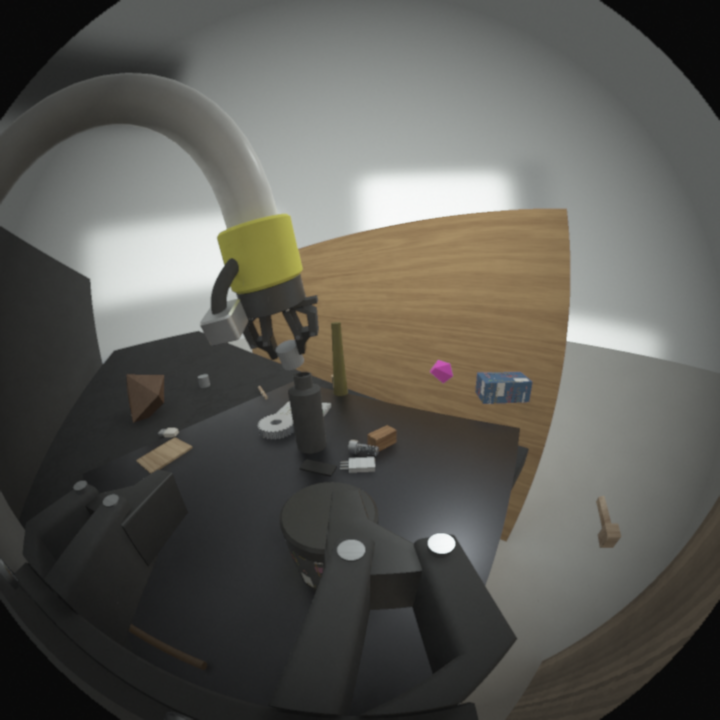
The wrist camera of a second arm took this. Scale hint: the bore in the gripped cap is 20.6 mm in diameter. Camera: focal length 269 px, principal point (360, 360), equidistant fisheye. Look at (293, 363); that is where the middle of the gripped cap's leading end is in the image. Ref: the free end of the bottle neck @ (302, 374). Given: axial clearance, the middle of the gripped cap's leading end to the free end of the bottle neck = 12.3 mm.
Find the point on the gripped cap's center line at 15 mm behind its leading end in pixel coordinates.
(288, 351)
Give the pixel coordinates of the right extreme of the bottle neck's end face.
(311, 373)
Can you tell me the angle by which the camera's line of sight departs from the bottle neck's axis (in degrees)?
72
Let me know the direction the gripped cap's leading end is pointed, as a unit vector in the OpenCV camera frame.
[0.21, 0.79, 0.57]
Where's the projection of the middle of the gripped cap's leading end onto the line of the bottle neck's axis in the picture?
(301, 363)
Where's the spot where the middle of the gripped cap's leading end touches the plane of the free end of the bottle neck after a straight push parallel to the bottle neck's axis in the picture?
(294, 374)
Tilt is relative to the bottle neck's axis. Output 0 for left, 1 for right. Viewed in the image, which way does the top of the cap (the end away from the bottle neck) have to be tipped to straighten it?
1
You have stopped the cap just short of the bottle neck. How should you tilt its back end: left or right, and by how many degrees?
Right, 14°
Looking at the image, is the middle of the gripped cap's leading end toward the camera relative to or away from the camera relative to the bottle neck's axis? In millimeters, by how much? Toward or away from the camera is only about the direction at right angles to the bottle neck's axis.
Hard to tell from this view: probably between 7 mm toward and 8 mm away. A closer look or another angle would help.
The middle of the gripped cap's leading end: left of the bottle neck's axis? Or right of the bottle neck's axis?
left
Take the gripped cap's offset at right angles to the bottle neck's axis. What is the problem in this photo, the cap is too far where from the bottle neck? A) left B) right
A
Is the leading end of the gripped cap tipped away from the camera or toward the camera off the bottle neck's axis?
away
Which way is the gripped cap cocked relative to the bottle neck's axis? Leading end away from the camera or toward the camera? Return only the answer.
away
